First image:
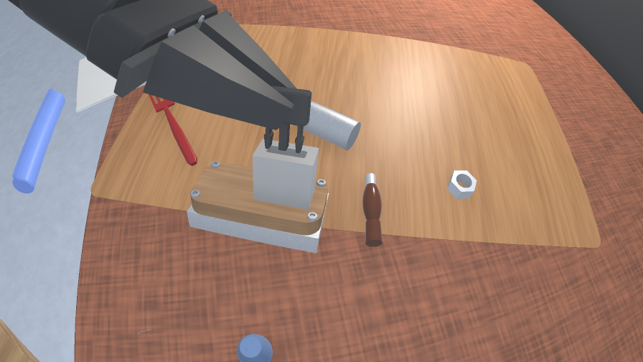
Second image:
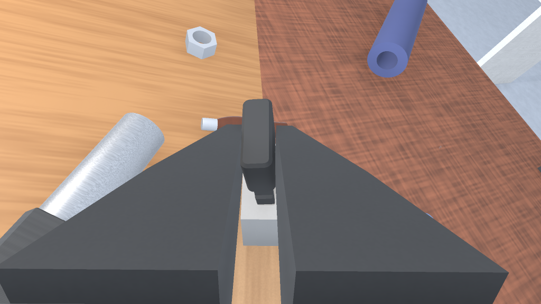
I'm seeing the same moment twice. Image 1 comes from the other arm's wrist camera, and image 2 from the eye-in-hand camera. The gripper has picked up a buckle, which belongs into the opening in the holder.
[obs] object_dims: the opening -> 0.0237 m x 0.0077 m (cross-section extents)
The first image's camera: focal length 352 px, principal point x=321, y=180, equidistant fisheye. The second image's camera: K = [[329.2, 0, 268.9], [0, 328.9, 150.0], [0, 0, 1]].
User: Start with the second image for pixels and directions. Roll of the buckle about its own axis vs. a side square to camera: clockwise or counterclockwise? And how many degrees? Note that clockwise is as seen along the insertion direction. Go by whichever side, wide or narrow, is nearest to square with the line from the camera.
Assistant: 10° clockwise
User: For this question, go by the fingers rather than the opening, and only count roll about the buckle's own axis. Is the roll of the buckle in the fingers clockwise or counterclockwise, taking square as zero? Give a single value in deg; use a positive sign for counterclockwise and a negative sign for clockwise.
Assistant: 0
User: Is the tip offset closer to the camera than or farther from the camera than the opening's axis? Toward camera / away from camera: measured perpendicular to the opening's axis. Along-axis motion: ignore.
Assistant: closer
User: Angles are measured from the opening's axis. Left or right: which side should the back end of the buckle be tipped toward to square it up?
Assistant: Right
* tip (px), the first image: x=283, y=148
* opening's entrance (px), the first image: x=286, y=151
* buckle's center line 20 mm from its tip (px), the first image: x=285, y=116
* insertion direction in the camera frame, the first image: [-0.09, 0.79, 0.60]
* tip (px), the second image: x=266, y=180
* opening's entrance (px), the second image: x=266, y=178
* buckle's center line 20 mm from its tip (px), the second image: x=261, y=155
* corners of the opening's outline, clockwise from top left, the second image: x=257, y=154, x=275, y=155, x=275, y=205, x=256, y=205
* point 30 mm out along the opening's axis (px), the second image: x=268, y=136
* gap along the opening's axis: 2 mm
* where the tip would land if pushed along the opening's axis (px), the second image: x=265, y=182
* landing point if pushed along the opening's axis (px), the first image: x=283, y=151
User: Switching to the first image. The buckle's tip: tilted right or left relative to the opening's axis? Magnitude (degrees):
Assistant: 0°
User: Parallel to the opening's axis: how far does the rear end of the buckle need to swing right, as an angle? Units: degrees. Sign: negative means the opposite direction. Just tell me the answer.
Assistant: 0
